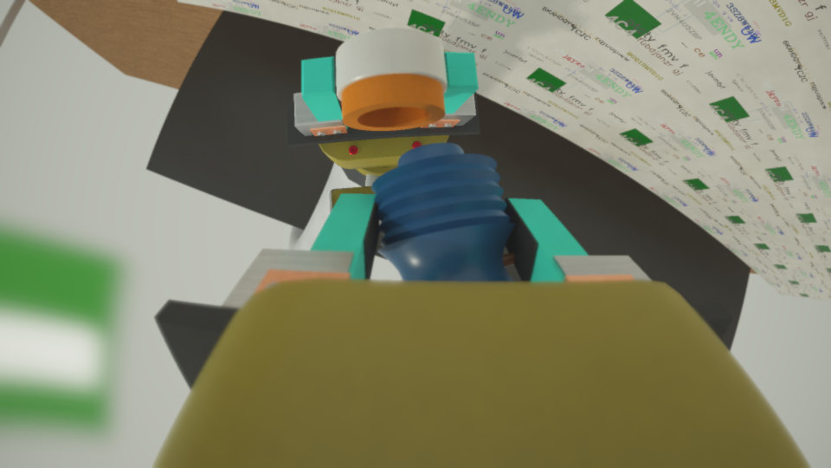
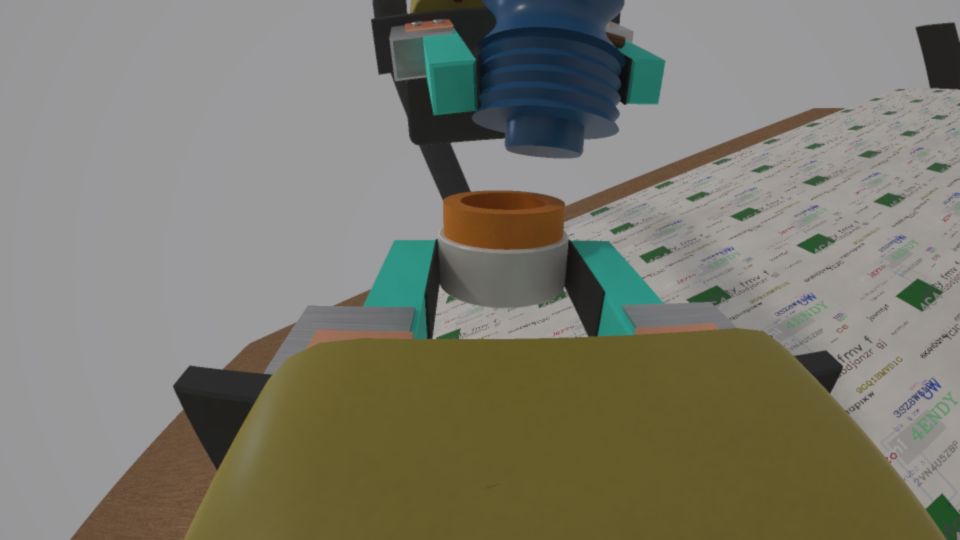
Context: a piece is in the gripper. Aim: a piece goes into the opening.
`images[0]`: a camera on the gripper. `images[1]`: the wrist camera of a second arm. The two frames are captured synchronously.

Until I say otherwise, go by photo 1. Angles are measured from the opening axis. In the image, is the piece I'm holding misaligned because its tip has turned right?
No

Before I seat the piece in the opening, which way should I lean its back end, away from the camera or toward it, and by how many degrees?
Away from the camera, by 11 degrees.

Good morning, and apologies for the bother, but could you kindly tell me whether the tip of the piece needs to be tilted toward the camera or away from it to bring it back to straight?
Toward

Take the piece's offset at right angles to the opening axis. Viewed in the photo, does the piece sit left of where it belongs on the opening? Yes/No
No
